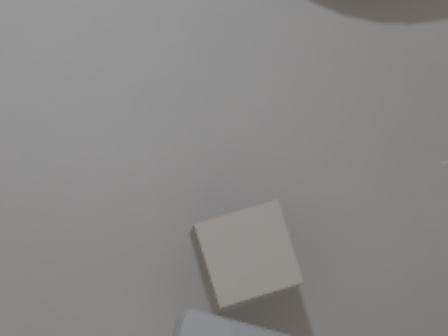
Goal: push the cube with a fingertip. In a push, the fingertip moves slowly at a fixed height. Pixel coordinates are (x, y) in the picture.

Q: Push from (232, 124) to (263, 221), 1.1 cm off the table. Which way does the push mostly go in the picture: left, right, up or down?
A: down

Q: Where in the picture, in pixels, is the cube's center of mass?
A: (245, 257)

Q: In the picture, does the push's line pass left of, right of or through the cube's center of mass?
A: Right of it

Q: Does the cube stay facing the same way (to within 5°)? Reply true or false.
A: false
